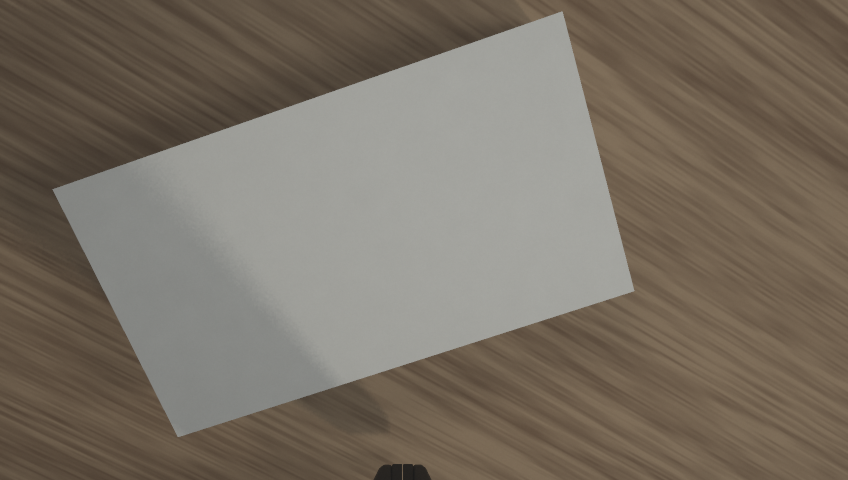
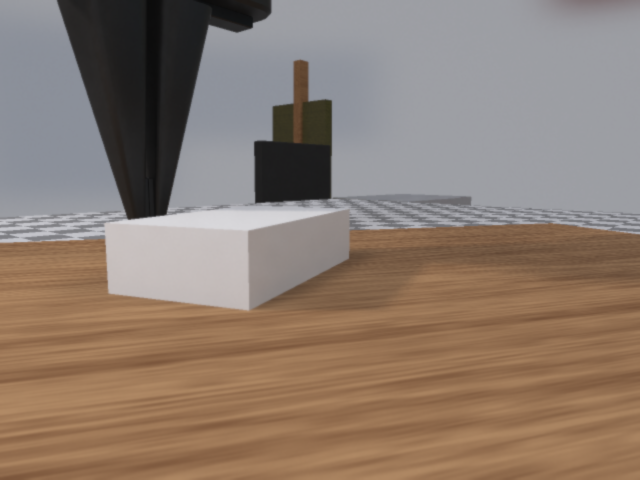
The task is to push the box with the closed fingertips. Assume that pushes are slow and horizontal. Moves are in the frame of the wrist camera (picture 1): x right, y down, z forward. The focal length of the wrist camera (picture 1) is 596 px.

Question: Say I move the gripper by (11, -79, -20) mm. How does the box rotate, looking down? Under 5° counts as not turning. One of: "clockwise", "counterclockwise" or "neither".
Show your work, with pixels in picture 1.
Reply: The push goes from (402, 472) to (453, 122).
In picture 1, it goes mostly up.
The center of mass is at (359, 227). Projected to the push's height, it's at (360, 222).
The push's line passes right of the center of mass.
Pushing up, right of the center of mass, turns it counterclockwise.
Answer: counterclockwise
